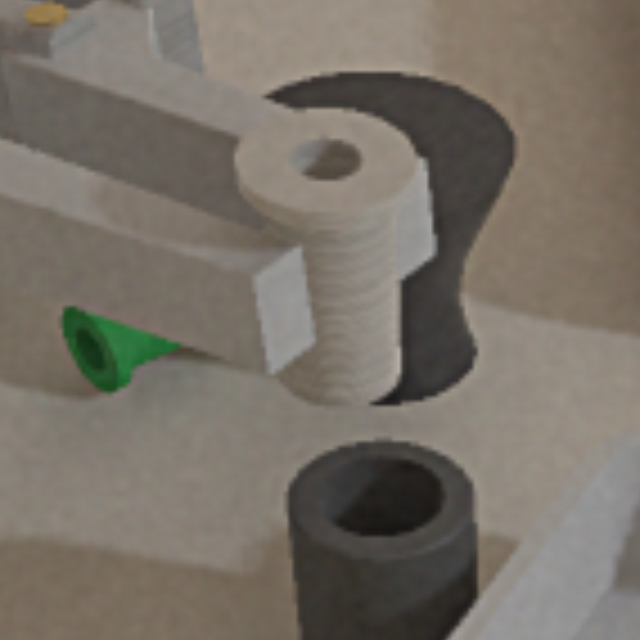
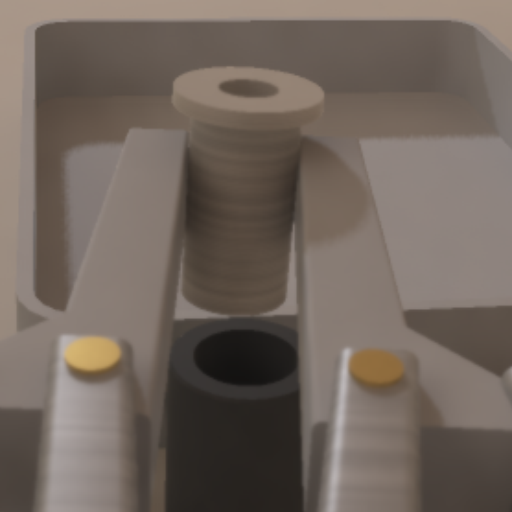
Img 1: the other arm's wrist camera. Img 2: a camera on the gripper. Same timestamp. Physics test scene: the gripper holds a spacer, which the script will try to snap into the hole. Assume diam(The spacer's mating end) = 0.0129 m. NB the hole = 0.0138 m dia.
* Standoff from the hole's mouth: 13.0 mm
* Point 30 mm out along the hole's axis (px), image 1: [365, 260]
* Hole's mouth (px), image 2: [245, 356]
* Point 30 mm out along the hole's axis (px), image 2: [256, 144]
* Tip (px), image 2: [233, 291]
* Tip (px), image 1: [338, 368]
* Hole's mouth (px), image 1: [381, 496]
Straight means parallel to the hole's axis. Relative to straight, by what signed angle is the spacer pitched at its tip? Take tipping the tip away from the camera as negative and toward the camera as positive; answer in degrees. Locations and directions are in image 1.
-2.9°
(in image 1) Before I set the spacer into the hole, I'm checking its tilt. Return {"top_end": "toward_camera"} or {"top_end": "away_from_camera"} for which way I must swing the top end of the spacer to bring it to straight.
{"top_end": "away_from_camera"}
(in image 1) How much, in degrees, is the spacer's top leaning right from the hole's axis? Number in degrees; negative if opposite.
0.9
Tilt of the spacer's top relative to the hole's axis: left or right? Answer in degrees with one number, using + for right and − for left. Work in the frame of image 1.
0.9
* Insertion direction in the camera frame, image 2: [-0.04, 0.93, 0.38]
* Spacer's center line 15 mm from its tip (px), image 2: [242, 176]
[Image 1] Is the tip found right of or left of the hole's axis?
Left
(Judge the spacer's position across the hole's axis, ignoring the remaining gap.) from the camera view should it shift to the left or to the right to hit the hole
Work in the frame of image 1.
to the right
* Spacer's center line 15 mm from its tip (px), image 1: [331, 251]
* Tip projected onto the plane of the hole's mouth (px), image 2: [229, 382]
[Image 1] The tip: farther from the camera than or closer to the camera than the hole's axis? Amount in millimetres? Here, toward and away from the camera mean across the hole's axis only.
5.5 mm farther
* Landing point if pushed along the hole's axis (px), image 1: [346, 465]
